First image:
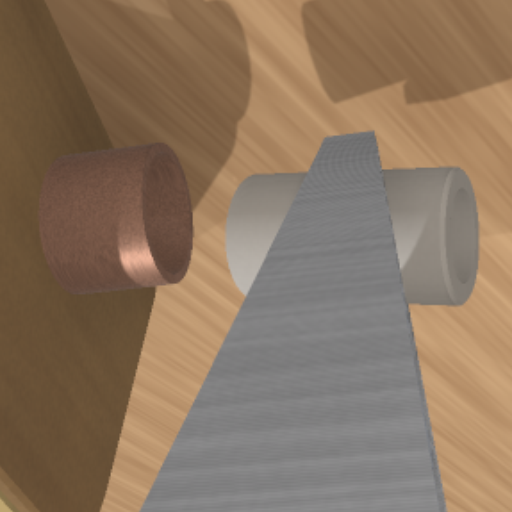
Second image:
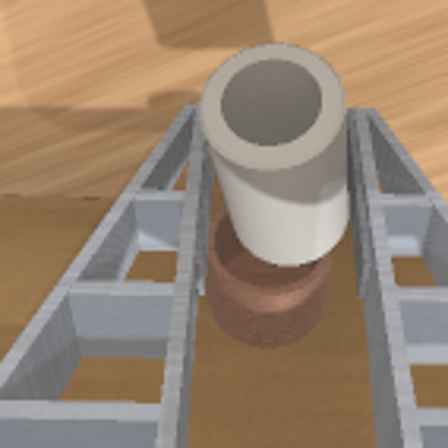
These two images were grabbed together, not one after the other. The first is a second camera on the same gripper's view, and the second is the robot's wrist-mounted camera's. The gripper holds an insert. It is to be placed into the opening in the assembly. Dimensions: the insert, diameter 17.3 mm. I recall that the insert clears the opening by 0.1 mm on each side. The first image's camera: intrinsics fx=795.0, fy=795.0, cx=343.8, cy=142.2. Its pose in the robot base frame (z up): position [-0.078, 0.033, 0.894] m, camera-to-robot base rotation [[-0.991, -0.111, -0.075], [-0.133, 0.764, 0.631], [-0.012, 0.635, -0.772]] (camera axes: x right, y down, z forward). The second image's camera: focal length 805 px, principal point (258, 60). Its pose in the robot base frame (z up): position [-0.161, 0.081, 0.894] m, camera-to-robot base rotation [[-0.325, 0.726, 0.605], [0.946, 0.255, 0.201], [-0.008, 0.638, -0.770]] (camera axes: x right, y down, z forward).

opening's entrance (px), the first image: (169, 212)
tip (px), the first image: (258, 236)
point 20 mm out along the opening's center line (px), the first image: (305, 195)
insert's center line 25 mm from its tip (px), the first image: (429, 235)
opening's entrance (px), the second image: (268, 240)
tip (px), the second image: (289, 208)
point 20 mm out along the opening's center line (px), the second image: (272, 153)
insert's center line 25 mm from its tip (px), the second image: (274, 120)
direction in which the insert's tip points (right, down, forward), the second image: [0.11, 0.57, 0.81]
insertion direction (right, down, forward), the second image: [-0.02, 0.77, 0.64]
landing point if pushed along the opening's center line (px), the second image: (286, 262)
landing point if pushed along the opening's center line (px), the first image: (170, 246)
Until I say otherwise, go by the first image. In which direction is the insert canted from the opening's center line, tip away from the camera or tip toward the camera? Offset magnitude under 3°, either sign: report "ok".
away
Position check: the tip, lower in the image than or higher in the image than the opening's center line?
lower
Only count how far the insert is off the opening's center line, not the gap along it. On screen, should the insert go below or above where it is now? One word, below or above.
above
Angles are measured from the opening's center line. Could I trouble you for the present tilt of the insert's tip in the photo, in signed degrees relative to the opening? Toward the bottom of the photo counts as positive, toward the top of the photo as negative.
-5°
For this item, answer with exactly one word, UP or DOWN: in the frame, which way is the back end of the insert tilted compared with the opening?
DOWN
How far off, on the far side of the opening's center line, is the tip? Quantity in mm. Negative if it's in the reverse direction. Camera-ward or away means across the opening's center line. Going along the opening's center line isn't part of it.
-1.1
